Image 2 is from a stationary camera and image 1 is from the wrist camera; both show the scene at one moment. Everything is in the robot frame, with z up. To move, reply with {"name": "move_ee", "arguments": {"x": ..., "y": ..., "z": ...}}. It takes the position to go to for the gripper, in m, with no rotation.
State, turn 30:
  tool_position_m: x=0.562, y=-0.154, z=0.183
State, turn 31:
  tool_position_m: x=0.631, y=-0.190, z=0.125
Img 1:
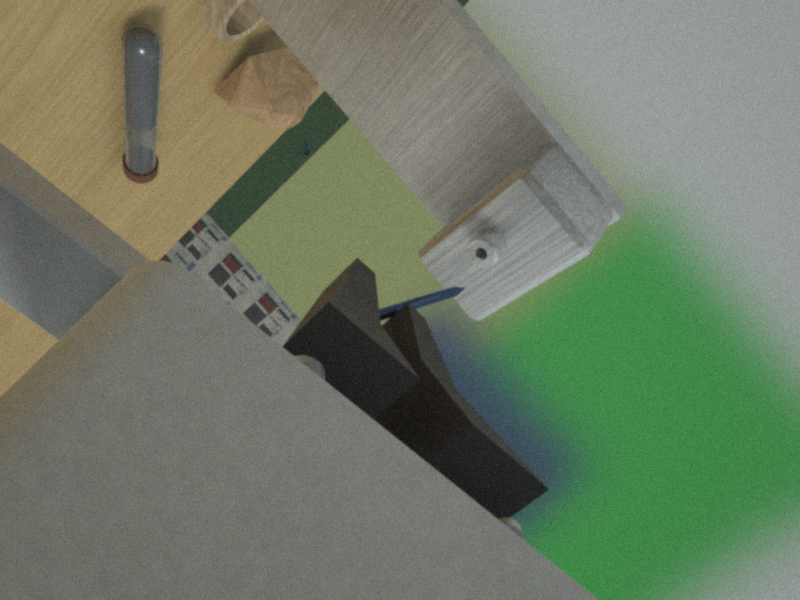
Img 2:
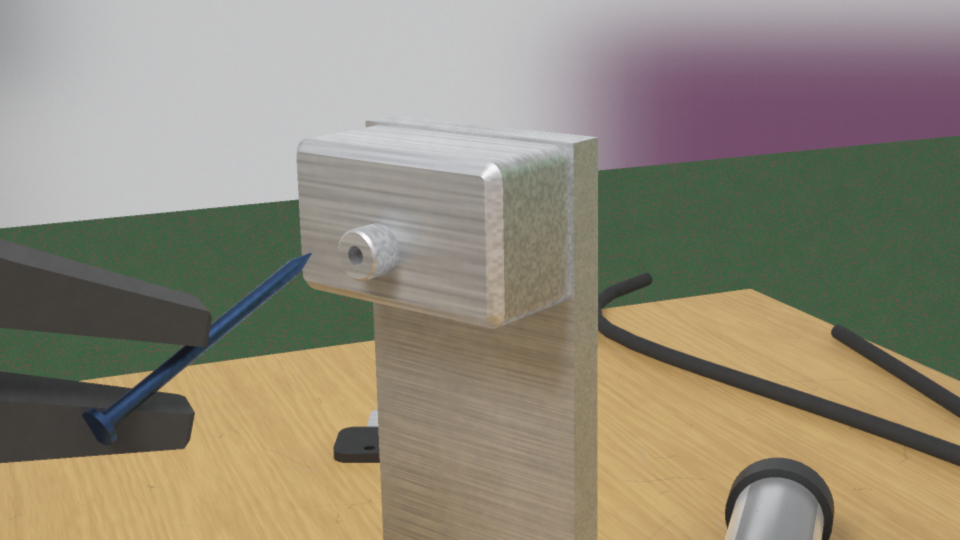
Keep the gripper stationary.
{"name": "move_ee", "arguments": {"x": 0.631, "y": -0.190, "z": 0.125}}

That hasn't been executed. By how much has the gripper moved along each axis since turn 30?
x=0.069, y=-0.036, z=-0.058
